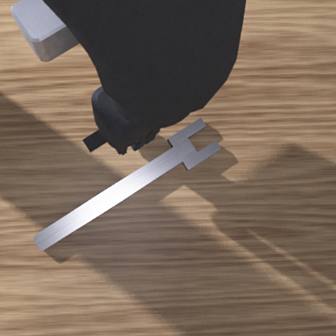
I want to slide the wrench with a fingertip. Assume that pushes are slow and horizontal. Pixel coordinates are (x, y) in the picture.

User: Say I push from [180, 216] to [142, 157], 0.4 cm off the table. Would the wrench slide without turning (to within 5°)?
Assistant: No
